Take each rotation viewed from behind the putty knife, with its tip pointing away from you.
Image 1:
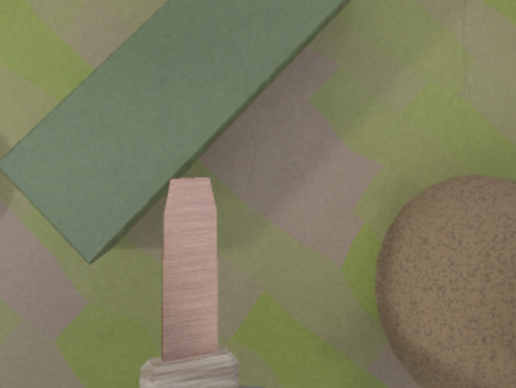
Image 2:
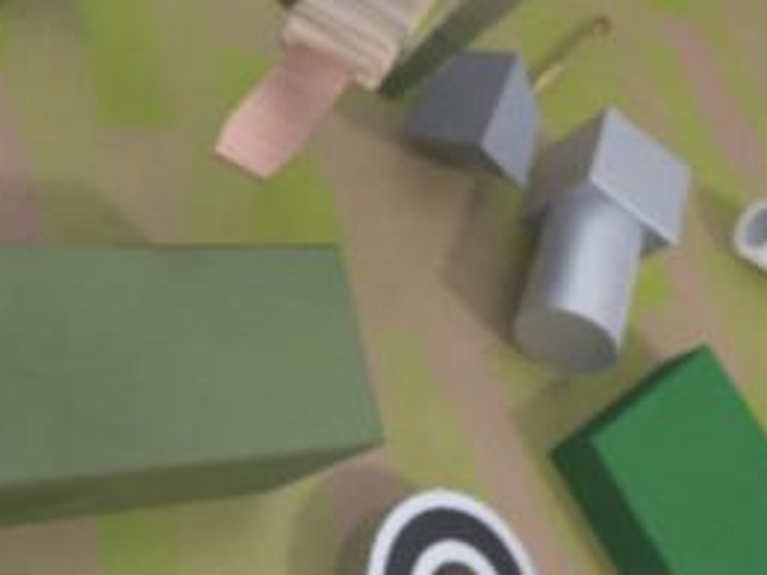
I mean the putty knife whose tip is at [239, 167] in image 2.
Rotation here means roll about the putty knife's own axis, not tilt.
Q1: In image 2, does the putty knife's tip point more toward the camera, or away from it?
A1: Toward

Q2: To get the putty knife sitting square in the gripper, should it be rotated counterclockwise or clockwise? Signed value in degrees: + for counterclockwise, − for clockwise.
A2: +18.6
